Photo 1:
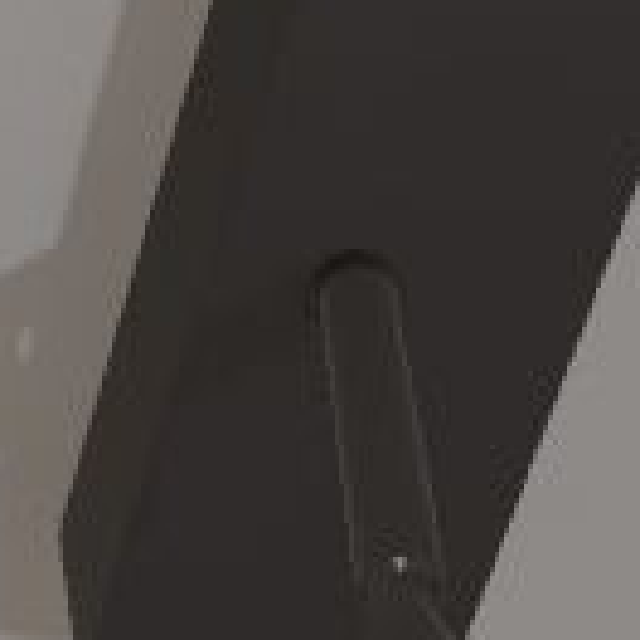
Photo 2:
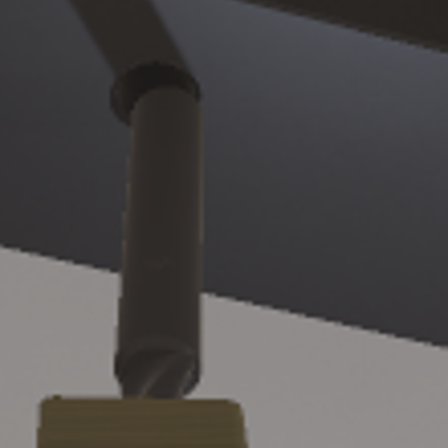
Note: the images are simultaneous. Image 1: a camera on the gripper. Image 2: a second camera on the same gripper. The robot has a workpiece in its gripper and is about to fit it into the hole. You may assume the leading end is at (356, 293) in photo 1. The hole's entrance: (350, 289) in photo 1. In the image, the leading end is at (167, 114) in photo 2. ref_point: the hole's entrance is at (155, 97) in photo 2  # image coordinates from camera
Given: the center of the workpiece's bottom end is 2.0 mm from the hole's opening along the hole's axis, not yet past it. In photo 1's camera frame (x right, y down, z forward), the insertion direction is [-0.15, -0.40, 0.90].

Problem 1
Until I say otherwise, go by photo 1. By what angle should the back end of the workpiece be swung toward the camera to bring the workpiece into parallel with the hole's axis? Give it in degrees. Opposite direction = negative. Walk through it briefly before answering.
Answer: If it were straight, the workpiece would be seen about 34° from end-on
It's seen about 36° from end-on
Its back end leans 36 - 34 = 2° away from the camera, so its leading end points toward the camera
Answer: +2

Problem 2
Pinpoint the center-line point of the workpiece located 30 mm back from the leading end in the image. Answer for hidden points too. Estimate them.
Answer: (404, 605)

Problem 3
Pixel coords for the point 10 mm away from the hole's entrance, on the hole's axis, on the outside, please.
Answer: (381, 369)

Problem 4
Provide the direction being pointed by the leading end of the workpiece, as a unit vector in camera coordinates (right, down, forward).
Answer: [-0.04, -0.46, 0.89]

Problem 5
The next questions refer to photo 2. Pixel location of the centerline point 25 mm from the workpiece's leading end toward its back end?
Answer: (159, 328)

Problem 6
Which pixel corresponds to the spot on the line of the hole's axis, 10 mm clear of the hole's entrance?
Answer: (159, 185)

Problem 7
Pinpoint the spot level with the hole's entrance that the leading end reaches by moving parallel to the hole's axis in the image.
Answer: (167, 97)

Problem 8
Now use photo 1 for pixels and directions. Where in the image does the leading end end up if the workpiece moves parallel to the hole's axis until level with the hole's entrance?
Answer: (350, 278)
